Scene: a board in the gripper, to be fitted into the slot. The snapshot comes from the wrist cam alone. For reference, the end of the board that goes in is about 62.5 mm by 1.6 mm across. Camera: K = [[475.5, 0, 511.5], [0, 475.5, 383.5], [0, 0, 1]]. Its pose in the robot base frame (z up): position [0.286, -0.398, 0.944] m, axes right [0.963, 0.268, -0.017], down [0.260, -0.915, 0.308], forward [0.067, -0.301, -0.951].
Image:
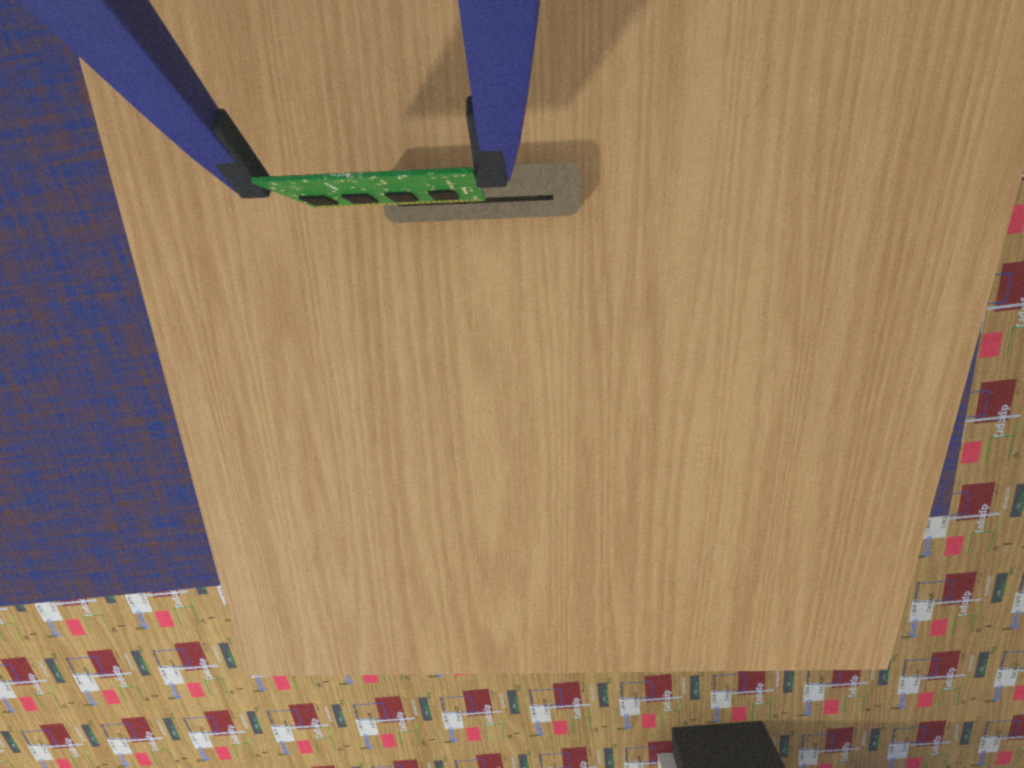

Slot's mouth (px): (475, 200)
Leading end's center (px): (400, 202)
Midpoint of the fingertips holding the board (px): (373, 184)
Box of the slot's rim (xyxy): [399, 194, 552, 206]
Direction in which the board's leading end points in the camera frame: [0.03, -0.19, 0.98]
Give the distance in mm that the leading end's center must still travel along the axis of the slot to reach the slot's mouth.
Unclear from nearly end-on: probably 11 to 33 mm. A look from the side would settle it.
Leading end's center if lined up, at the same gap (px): (470, 197)
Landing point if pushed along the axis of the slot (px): (412, 205)
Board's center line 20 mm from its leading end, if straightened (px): (385, 198)
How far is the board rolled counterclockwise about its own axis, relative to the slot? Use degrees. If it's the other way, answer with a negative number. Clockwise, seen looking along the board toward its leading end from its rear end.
0.0
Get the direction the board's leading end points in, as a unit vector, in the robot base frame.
[0.04, -0.11, -0.99]
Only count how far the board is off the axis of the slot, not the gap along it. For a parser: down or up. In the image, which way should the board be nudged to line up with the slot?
up
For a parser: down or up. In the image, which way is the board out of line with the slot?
down
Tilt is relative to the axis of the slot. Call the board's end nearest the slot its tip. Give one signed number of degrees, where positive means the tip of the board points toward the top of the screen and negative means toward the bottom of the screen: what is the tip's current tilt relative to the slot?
-6.8
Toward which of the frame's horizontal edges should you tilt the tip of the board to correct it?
Toward the top edge
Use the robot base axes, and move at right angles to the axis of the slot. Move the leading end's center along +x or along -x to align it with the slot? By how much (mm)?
24 mm +x
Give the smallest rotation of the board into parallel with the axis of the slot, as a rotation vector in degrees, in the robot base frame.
[6, 2, 0]
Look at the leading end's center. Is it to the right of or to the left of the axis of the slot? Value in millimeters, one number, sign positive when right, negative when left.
-26
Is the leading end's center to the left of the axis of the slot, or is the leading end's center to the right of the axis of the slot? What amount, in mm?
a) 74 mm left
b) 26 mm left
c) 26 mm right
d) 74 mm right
b
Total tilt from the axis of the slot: 6.8°
